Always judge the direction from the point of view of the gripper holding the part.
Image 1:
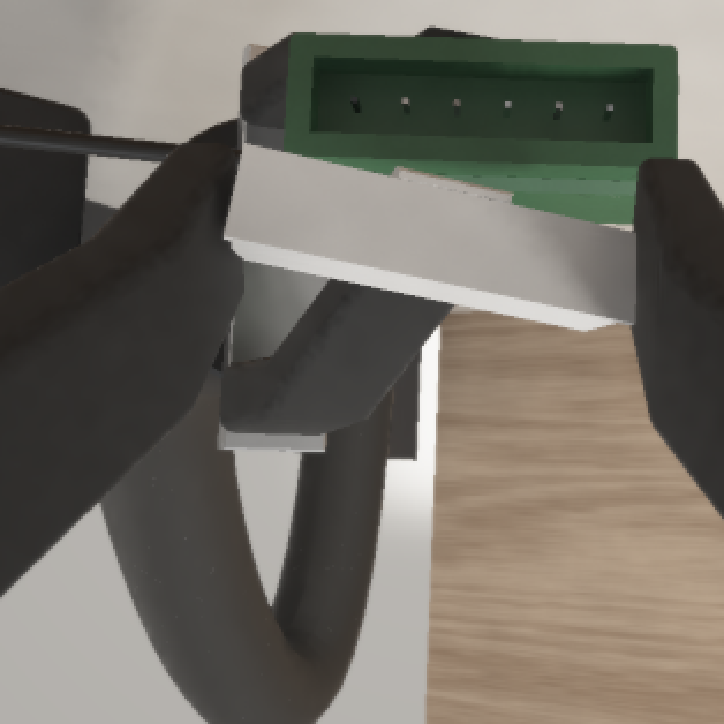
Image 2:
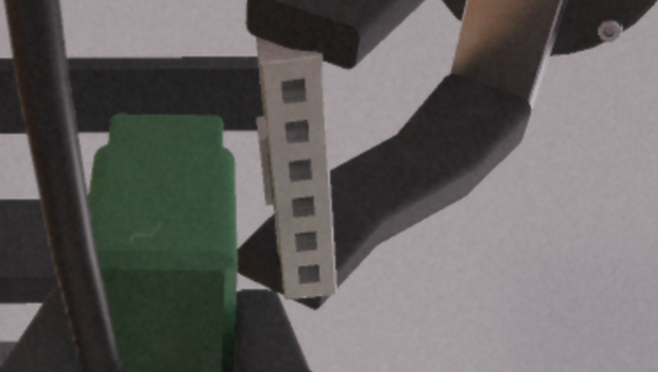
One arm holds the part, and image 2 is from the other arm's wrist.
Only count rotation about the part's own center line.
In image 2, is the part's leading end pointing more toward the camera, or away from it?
Toward
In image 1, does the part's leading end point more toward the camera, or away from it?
Away
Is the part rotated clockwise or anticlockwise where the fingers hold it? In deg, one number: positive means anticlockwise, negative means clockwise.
-8.7
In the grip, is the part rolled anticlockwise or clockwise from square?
Clockwise
